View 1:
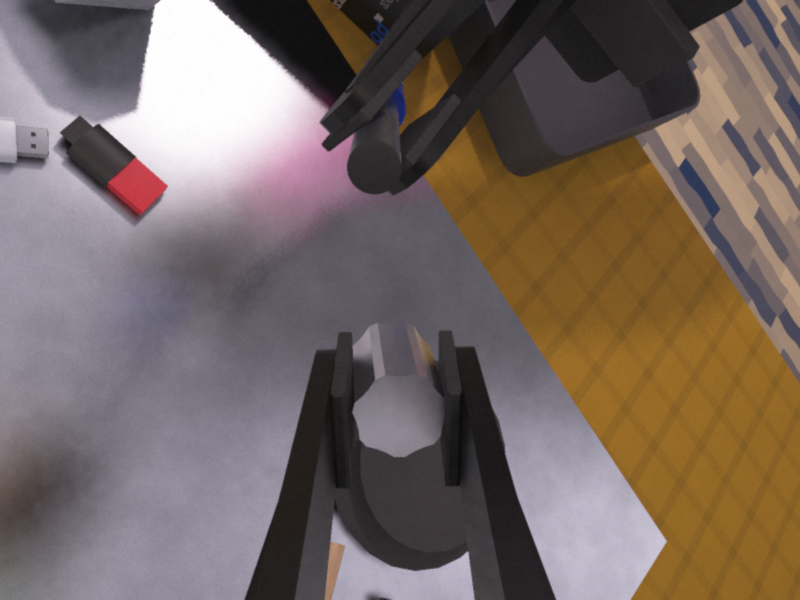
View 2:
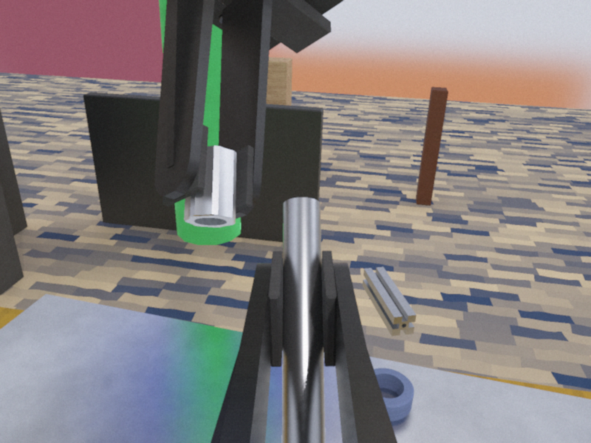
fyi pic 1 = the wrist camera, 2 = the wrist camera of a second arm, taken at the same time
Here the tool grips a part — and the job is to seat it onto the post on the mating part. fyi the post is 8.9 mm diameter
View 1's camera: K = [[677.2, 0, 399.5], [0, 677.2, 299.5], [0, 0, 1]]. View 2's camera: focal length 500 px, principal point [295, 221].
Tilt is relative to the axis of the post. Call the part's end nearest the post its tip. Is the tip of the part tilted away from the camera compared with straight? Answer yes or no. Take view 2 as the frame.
yes

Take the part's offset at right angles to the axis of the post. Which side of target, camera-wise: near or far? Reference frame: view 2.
Far.

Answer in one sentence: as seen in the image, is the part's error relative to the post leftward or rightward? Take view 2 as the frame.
Its error is leftward.

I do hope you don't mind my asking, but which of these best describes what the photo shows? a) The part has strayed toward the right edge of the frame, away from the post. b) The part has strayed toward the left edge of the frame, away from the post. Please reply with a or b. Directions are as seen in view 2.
b

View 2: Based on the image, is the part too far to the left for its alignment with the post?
Yes
